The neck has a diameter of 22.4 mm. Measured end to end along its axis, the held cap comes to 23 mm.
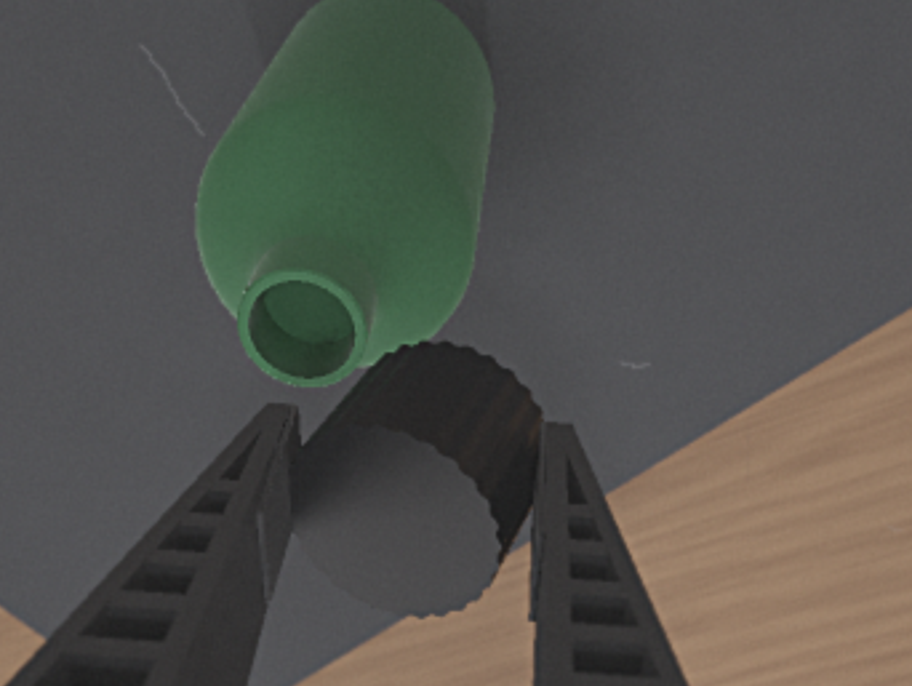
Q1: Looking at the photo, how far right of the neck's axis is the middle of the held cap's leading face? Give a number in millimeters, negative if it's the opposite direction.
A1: +26.1
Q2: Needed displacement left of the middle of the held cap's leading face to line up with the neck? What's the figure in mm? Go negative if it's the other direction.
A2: +26.1
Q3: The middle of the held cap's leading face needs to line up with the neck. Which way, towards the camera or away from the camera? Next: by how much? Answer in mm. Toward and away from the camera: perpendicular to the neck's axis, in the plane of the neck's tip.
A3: away, 12.1 mm
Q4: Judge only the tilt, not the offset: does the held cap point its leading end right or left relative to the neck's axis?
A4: right
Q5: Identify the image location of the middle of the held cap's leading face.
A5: (451, 436)
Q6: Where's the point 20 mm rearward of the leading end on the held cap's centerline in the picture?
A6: (397, 515)
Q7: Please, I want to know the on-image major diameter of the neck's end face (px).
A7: 129 px
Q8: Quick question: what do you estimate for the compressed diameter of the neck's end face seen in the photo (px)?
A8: 110 px
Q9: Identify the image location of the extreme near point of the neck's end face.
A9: (313, 274)
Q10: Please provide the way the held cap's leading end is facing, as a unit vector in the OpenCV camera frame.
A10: [0.33, -0.60, 0.73]
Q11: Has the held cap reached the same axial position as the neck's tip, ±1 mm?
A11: no
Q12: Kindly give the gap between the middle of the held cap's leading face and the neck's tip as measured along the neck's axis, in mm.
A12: 38.4 mm
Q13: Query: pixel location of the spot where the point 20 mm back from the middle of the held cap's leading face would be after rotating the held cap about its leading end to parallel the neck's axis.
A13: (439, 522)
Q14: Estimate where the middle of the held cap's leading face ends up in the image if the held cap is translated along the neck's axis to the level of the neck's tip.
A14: (468, 310)
